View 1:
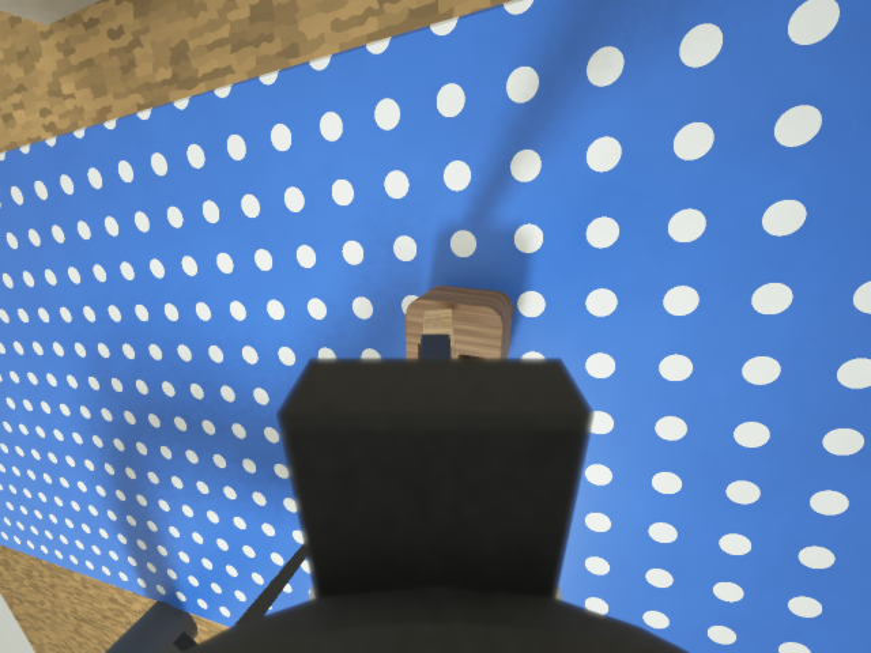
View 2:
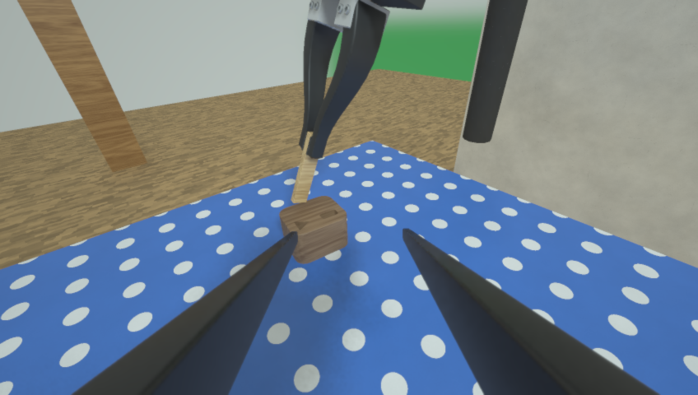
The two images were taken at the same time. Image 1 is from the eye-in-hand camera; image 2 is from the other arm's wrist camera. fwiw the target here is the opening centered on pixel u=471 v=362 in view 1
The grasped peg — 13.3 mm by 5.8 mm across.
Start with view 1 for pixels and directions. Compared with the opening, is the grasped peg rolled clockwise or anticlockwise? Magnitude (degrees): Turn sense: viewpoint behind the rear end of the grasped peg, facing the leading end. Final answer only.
anticlockwise, 4.4°
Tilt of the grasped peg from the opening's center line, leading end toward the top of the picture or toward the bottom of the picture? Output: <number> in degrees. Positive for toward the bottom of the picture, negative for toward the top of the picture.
-5.1
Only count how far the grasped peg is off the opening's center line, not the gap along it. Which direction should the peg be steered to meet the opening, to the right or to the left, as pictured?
It should be steered to the right.
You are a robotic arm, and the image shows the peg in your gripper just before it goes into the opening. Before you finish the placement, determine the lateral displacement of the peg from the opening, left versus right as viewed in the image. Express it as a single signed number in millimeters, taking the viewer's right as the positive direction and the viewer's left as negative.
-16.3 mm
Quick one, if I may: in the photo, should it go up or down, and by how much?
Down, 25.5 mm
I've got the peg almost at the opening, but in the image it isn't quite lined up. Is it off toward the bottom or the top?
top
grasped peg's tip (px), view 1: (438,315)
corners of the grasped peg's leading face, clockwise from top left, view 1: (424,310), (451,308), (452,319), (425,321)
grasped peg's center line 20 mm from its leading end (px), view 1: (438,332)
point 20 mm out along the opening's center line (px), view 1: (461,379)
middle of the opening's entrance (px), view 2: (328,214)
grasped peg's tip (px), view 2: (298,201)
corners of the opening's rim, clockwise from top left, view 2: (319,214), (334,209), (338,213), (323,219)
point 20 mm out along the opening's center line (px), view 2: (327,194)
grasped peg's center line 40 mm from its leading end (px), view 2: (309,160)
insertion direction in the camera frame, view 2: [0.03, 0.84, 0.54]
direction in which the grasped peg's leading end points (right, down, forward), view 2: [-0.30, 0.85, 0.43]
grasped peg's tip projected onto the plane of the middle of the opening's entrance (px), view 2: (299,206)
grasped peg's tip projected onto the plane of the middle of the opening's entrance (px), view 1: (441,311)
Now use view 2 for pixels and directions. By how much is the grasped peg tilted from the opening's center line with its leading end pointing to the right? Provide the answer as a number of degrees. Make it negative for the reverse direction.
-19.7
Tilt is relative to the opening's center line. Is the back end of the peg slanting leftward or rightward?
It slants rightward.
